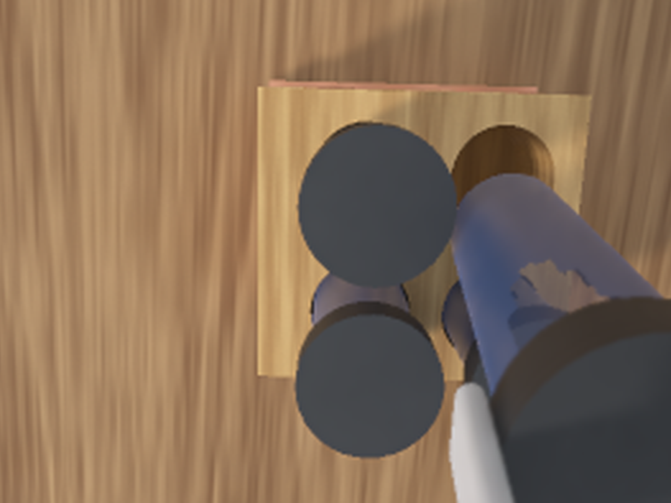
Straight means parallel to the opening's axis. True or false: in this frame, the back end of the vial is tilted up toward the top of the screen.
False
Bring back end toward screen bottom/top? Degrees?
Toward screen top, 3°
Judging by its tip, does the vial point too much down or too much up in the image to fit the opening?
up
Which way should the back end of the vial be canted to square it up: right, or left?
It should be canted right.
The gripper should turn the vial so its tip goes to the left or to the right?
So the tip goes to the left.
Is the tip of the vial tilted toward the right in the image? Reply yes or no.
yes
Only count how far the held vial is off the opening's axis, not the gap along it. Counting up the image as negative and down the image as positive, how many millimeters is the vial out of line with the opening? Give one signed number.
+7.1 mm
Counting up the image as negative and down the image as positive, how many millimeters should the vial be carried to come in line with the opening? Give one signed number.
-7.1 mm
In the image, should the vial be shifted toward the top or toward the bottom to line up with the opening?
Toward the top
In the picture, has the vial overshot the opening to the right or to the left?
It has overshot to the left.
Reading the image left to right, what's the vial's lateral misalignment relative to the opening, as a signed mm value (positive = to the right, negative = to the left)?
-6.0 mm
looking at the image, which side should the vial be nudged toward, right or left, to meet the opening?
right
